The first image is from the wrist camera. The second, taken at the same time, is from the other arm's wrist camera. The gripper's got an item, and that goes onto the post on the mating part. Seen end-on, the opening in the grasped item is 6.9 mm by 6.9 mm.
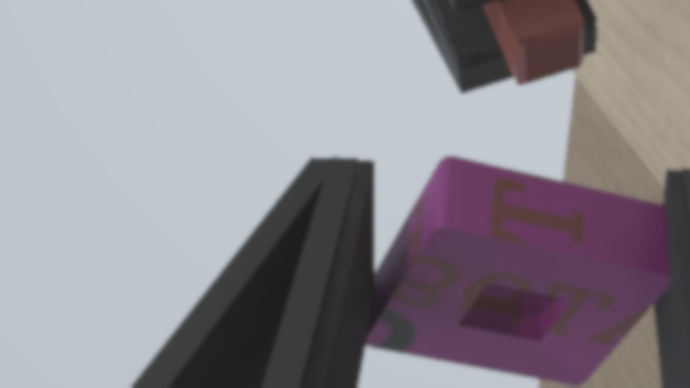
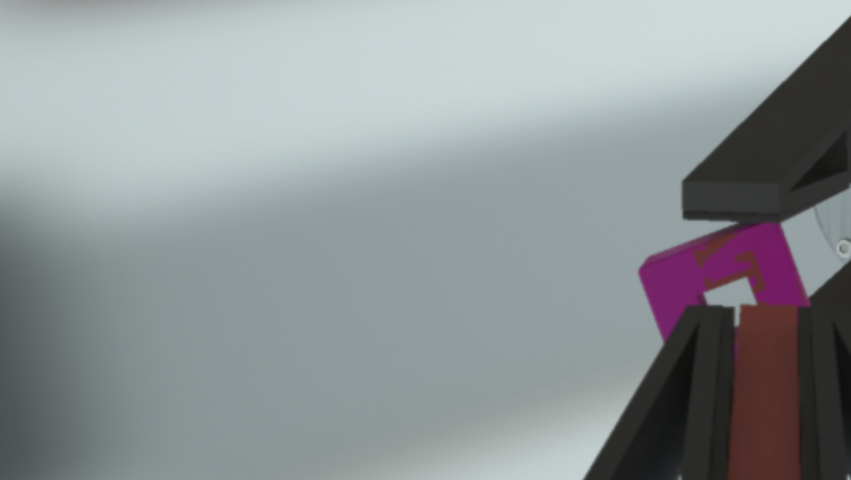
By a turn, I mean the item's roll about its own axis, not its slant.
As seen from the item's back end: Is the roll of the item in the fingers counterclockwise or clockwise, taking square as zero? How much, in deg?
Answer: clockwise, 19 deg
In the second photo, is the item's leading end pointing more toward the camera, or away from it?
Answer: toward
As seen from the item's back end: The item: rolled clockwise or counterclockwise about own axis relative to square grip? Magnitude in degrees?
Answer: clockwise, 19 deg
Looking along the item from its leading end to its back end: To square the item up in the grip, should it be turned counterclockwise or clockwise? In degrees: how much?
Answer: clockwise, 19 deg
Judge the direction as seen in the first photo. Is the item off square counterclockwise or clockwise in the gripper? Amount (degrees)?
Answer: clockwise, 19 deg
